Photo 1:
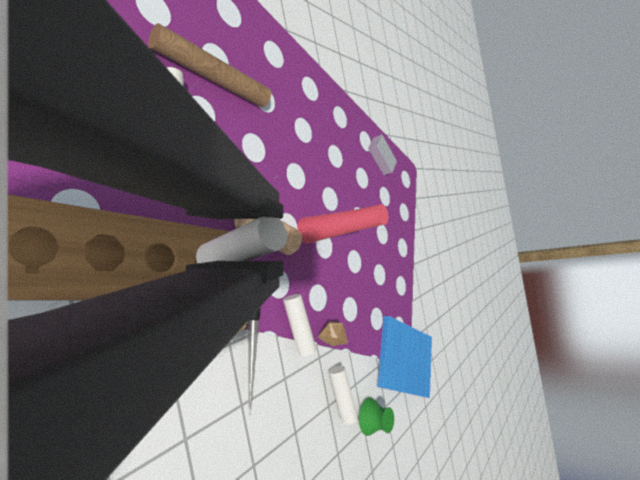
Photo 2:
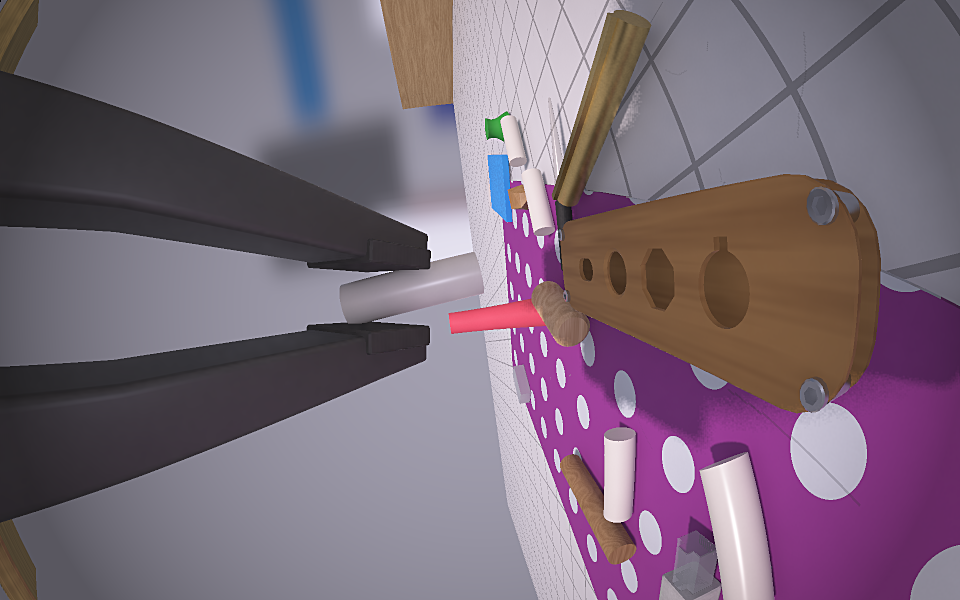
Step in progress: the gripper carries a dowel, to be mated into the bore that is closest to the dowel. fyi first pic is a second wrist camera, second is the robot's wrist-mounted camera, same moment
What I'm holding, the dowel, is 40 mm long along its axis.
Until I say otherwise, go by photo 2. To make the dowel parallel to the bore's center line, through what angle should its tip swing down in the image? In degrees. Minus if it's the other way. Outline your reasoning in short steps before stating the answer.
Tip at (478, 272)
30 mm back along its center line: (377, 297)
If it were straight, that would be at (376, 285)
The difference has a component of 11.8 px down in the image
At about 3.46 px/mm, that's 11.8 / 3.46 = 3.4 mm
Its back end leans asin(3.4 / 30) = 7° that way, so its tip points up in the image
=> +7
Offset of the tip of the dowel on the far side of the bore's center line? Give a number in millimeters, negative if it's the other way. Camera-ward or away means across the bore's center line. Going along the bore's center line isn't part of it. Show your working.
Photo 2: tip at (478, 272), bore at (614, 273)
Photo 1: tip at (210, 258), bore at (161, 257)
Let g be the gap along the axis, d the offset away from photo 2's camera, and s the offset downward in photo 2
s ≈ -4.9 mm
In photo 2 it looks 38.0 mm out along the axis: 0.9 g + 0.44 d + 0.01 s = 38.0
In photo 1 it looks 17.5 mm out along the axis: 0.46 g + 0.87 d + 0.19 s = 17.5
Solving: g = 43.0 mm, d = -1.6 mm
=> -1.6
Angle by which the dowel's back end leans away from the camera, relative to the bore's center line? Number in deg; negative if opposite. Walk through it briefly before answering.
If it were straight, the dowel would be seen about 86° from end-on
It's seen about 83° from end-on
Its back end leans 86 - 83 = 3° toward the camera, so its tip points away from the camera
=> -3
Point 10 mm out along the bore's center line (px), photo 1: (172, 255)
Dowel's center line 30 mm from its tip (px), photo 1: (255, 239)
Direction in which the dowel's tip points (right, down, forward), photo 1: [-0.72, 0.25, 0.65]
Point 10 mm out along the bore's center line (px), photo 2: (586, 276)
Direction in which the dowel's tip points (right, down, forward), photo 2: [0.96, -0.24, 0.11]
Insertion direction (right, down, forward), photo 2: [0.99, -0.13, 0.08]
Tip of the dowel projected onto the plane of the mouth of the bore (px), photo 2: (615, 257)
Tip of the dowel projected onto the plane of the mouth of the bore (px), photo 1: (158, 267)
